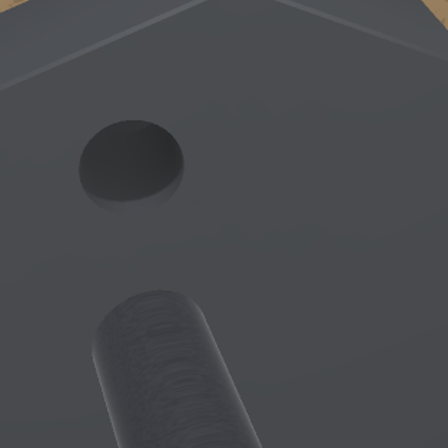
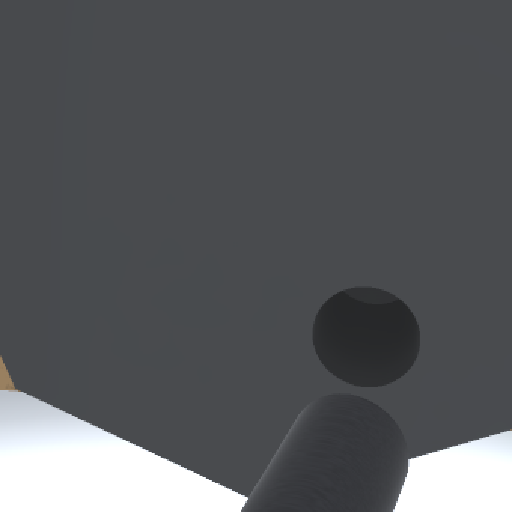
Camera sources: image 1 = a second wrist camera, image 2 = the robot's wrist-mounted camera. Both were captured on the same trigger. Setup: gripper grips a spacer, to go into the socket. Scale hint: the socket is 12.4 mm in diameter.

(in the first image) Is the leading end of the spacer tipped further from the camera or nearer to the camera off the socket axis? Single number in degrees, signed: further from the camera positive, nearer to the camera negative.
-4

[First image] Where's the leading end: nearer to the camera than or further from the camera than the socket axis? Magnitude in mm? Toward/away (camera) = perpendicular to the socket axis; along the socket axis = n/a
further, 3.1 mm

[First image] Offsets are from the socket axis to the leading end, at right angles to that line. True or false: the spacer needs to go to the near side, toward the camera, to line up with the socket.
True

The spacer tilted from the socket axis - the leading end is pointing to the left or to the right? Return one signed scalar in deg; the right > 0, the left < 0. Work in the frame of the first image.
-9

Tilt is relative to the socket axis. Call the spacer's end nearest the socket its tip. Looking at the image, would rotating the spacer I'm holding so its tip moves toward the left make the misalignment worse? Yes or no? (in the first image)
Yes

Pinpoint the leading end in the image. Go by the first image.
(149, 339)

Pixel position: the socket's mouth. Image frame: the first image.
(131, 168)

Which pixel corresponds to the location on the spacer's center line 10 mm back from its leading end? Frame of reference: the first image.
(176, 413)

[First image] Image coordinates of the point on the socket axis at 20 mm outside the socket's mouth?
(142, 261)

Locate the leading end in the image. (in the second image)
(348, 452)

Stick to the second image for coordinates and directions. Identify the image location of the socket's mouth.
(366, 337)

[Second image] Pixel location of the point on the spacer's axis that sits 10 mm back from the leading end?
(321, 509)

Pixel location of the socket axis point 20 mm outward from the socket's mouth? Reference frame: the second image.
(355, 431)

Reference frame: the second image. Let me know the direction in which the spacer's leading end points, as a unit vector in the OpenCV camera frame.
[0.30, -0.10, 0.95]

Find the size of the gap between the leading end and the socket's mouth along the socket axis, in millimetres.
28.7 mm

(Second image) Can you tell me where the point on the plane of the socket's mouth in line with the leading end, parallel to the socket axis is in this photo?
(365, 311)

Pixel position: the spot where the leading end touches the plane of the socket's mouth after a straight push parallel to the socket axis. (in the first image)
(133, 191)
